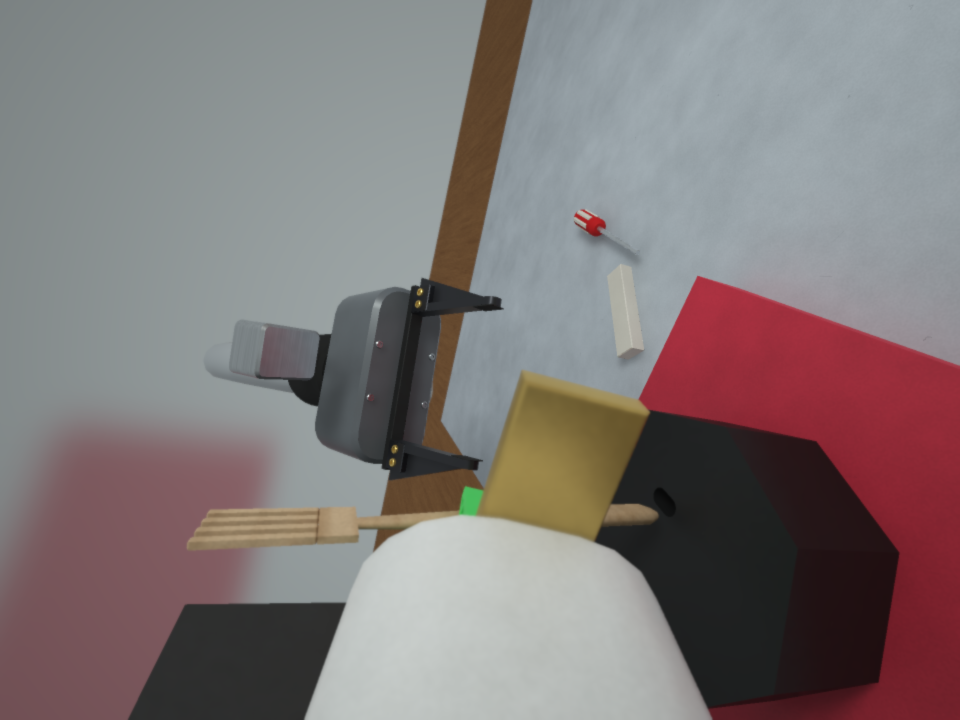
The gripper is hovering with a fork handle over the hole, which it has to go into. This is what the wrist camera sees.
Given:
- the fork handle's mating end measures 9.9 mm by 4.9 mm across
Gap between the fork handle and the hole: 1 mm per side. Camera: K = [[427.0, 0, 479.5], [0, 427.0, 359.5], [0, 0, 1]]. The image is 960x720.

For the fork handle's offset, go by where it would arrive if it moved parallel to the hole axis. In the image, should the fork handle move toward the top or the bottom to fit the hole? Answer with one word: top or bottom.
top
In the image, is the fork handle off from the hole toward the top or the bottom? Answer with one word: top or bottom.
bottom
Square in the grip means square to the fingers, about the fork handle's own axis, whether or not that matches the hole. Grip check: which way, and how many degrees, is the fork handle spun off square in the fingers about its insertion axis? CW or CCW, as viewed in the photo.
CCW 17°
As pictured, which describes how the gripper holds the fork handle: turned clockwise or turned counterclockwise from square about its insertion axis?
It's held turned counterclockwise from square.
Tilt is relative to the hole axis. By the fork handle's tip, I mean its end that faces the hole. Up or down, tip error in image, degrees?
Up 4°
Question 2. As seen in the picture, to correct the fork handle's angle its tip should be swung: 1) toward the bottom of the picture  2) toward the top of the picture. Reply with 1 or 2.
1
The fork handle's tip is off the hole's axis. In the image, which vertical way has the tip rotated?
Up
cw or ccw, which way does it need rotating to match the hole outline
cw
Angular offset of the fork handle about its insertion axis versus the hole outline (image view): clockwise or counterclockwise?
counterclockwise
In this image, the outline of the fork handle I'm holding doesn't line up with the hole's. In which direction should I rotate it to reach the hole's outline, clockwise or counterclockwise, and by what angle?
Clockwise, 21°.
